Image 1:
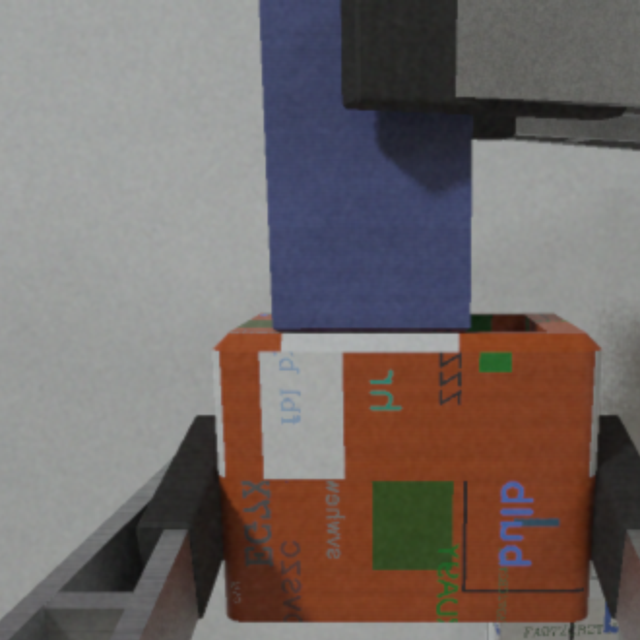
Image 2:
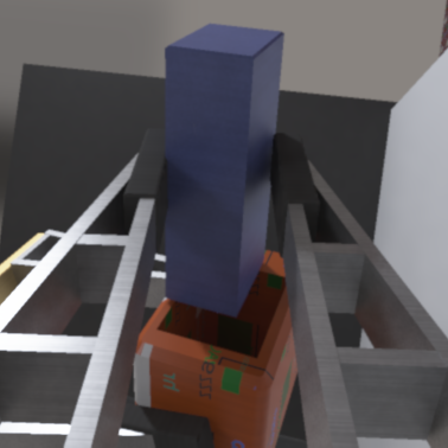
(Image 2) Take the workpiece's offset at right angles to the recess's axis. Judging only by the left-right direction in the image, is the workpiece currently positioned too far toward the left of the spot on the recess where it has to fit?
Yes
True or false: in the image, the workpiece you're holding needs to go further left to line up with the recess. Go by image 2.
False
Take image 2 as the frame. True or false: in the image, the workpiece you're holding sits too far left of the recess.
True
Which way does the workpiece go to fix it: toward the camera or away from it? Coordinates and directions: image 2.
Toward the camera, 10 mm.
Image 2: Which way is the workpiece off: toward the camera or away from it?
Away from the camera, 10 mm.
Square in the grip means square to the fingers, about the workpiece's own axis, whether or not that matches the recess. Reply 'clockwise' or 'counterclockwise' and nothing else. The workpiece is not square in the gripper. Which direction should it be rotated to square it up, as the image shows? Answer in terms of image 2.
counterclockwise
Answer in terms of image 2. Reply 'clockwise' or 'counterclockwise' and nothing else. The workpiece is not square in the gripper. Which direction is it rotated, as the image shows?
clockwise
